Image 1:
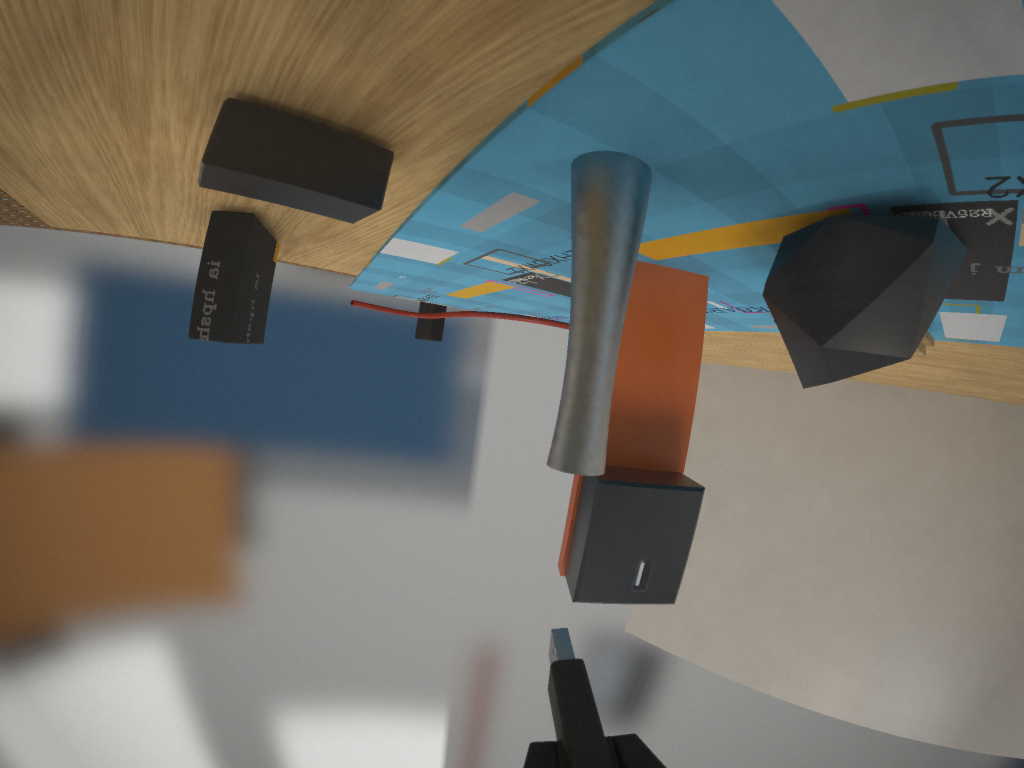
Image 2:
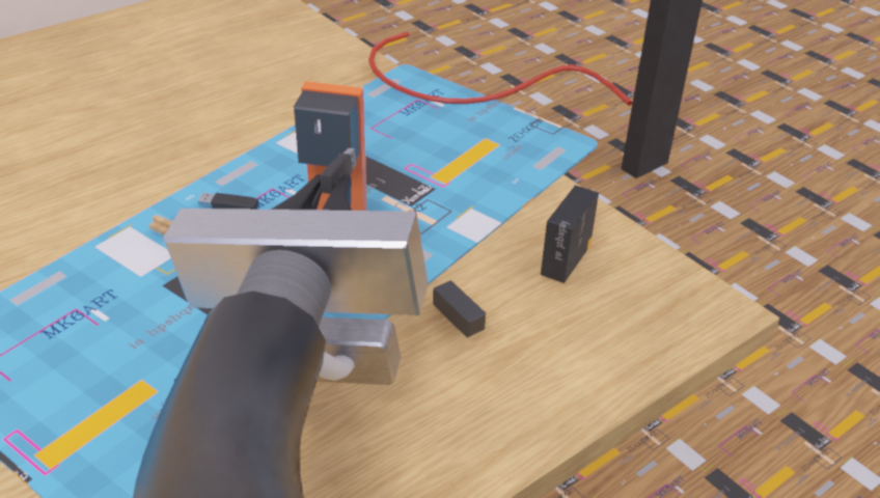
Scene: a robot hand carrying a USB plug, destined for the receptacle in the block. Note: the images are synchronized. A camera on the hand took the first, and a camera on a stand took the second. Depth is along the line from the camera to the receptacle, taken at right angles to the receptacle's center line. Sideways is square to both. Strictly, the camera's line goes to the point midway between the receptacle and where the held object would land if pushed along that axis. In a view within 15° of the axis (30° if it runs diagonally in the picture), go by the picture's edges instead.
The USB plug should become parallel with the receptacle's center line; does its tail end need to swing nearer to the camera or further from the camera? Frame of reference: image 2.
further
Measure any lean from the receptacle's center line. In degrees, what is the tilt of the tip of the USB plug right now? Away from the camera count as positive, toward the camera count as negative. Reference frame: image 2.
+8°
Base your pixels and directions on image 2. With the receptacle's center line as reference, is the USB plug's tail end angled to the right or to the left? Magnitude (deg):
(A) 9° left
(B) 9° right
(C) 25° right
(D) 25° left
A
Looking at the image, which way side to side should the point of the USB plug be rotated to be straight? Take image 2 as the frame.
Left
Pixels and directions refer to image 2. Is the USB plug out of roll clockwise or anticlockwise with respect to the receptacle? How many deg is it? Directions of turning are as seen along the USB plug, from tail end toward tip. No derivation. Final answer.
anticlockwise, 8°
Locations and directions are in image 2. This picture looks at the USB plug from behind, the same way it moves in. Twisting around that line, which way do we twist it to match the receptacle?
Clockwise.
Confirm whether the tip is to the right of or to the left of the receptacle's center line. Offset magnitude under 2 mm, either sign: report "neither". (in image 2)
right
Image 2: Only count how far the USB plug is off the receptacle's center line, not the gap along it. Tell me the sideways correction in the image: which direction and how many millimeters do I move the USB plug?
Left, 30.7 mm
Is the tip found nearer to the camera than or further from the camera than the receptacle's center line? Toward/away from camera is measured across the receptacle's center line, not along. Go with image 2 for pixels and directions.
nearer
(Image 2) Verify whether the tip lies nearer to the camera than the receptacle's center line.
yes
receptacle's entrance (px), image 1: x=642, y=575
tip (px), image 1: x=557, y=641
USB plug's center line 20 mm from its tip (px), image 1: x=570, y=698
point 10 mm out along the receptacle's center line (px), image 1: x=651, y=588
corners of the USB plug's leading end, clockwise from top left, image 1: x=550, y=628, x=567, y=626, x=564, y=654, x=548, y=655
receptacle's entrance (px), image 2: x=317, y=126
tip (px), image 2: x=352, y=156
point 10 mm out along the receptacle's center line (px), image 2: x=313, y=133
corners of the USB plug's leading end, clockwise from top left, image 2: x=348, y=148, x=354, y=148, x=356, y=164, x=350, y=164
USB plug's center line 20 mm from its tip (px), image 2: x=342, y=167
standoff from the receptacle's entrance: 37.8 mm
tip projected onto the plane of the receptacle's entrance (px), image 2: x=365, y=127
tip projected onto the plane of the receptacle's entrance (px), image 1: x=546, y=579
